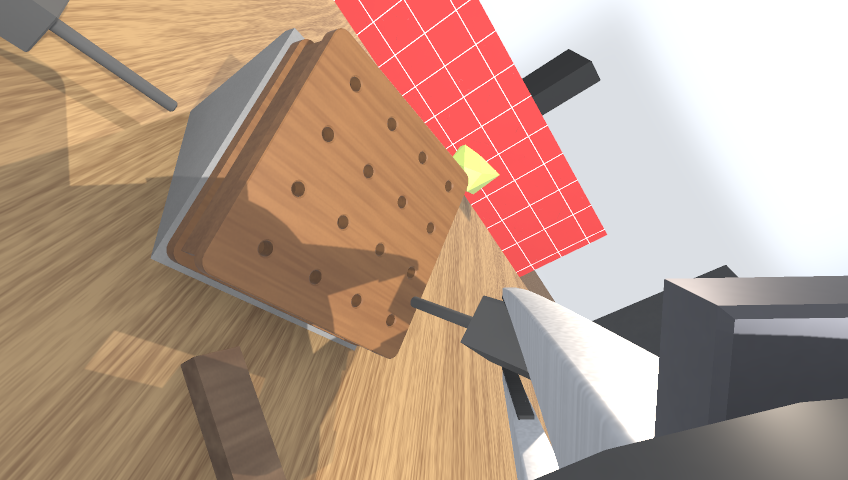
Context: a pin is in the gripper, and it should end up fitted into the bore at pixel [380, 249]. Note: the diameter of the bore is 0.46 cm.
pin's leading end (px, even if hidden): (414, 301)
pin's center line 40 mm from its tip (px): (492, 331)
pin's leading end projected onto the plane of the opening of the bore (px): (400, 297)
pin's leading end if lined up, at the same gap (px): (394, 252)
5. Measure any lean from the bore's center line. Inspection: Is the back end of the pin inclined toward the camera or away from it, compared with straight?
The back end is inclined 11° toward the camera.
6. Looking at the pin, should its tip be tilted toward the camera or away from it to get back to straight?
toward
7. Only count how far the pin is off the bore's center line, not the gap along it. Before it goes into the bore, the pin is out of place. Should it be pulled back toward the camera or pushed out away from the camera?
Pulled back
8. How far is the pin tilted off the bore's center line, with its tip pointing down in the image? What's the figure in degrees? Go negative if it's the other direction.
-3
